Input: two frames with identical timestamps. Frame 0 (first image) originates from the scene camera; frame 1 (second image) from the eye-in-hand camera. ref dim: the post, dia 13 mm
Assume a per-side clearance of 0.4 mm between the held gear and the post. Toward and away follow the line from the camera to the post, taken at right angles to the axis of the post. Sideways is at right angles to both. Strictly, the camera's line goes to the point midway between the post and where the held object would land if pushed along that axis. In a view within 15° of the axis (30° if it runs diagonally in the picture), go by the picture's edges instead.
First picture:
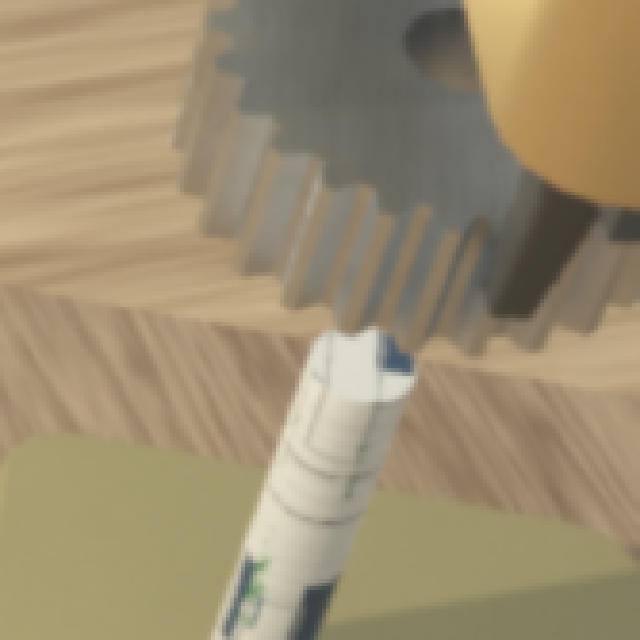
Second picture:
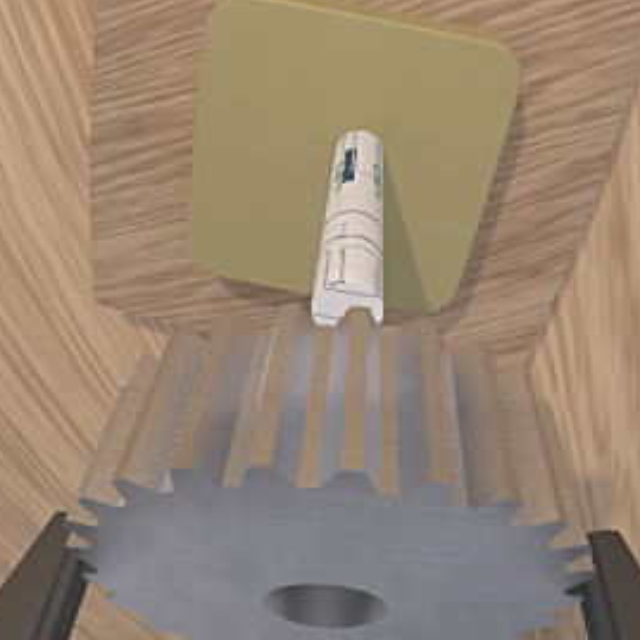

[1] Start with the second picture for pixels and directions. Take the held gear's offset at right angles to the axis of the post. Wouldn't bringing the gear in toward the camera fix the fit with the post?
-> No
